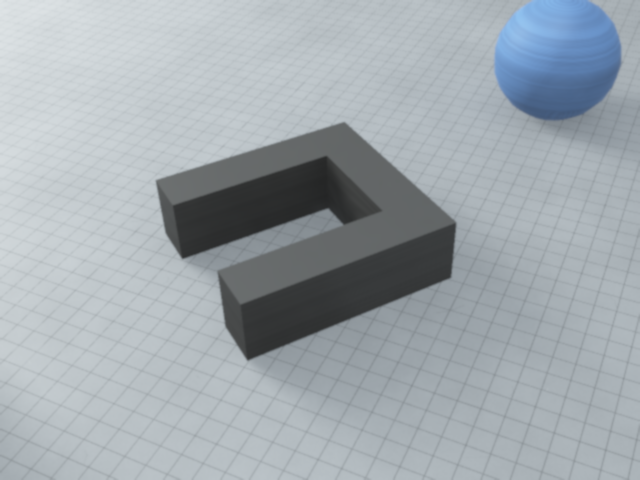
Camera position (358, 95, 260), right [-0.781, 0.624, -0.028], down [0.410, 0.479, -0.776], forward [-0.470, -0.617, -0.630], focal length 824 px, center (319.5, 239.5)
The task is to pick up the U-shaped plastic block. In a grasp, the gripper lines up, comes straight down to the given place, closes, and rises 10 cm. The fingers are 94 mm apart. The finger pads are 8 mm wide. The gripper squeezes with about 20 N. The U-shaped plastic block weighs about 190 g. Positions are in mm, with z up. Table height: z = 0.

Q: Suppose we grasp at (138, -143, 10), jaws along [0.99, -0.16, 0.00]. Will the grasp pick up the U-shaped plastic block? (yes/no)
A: yes
